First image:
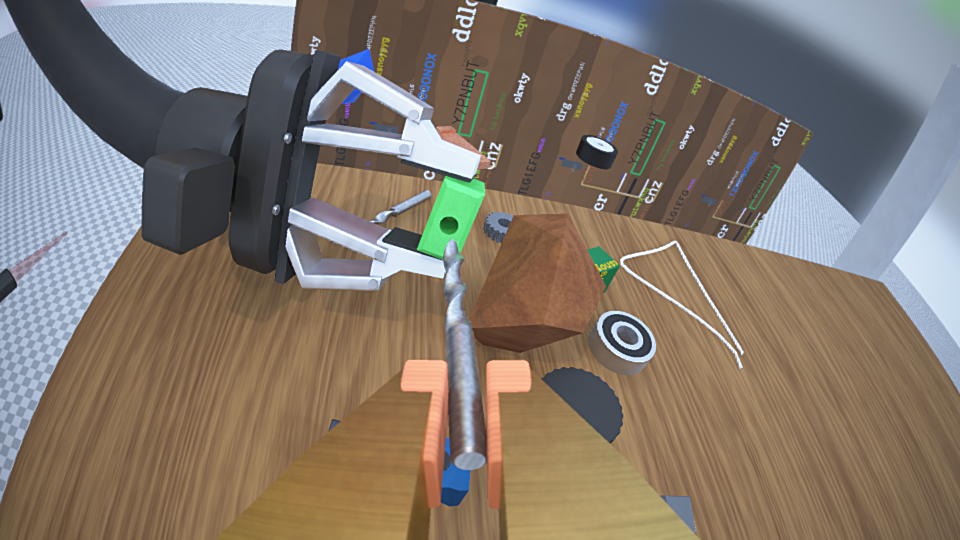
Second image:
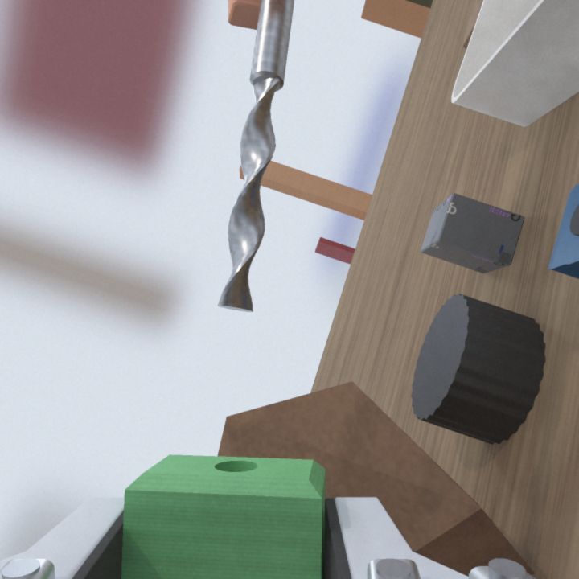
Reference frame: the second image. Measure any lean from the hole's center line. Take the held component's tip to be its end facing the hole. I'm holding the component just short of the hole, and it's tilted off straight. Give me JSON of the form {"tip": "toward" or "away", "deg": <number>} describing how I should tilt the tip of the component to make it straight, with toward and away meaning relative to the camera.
{"tip": "away", "deg": 6}
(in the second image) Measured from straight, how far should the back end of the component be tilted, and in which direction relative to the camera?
6°, toward the camera
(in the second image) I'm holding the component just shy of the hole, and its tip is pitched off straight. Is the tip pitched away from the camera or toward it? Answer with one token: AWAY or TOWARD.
TOWARD
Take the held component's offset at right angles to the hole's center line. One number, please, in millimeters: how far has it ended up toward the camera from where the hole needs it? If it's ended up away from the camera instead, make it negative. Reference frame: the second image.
-3.4 mm
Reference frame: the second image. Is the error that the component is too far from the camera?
Yes
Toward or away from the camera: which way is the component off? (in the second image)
Away from the camera
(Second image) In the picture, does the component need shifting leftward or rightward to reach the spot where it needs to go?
It needs shifting rightward.
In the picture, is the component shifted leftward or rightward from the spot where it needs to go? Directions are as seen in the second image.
It's shifted leftward.
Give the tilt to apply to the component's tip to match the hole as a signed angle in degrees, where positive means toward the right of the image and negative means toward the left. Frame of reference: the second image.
+7°
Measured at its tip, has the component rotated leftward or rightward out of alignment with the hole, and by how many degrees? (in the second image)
Leftward, 7°
